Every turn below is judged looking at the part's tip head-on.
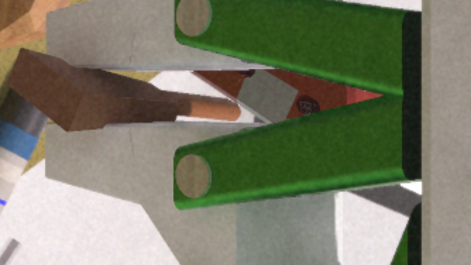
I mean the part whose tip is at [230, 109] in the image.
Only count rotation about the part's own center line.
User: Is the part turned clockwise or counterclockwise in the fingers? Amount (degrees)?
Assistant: 27 deg counterclockwise
